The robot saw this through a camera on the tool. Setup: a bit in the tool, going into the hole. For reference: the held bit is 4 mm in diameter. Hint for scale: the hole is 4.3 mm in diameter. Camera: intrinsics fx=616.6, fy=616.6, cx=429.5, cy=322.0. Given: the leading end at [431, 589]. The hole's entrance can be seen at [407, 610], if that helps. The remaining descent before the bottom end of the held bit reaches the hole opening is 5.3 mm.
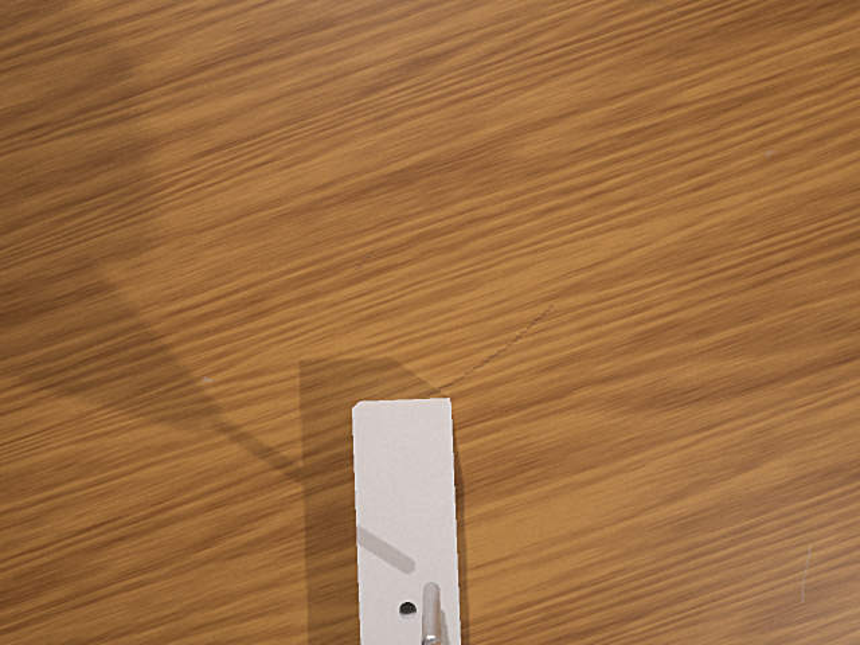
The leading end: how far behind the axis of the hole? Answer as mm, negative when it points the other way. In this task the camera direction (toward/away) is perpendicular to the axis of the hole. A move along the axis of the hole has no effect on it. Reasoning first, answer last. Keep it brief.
Leading end at [431, 589], hole at [407, 610]
Gap along the axis ≈ 5.3 mm
Pushed straight in, it lands at [431, 580]
Its miss has a component of 31.0 px toward the viewer
Scale that way ≈ 4.17 px/mm
Offset = 31.0 / 4.17 = 7.4 mm
So: -7.4
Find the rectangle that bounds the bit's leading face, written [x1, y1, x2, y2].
[423, 581, 439, 598]
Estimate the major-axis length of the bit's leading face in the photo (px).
17 px
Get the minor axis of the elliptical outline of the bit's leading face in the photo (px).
17 px
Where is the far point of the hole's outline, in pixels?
[407, 619]
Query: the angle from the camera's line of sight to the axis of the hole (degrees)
24°
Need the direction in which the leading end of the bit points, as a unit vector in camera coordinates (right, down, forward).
[0.00, 0.02, 1.00]
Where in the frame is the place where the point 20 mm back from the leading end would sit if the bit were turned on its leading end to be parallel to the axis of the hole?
[431, 630]
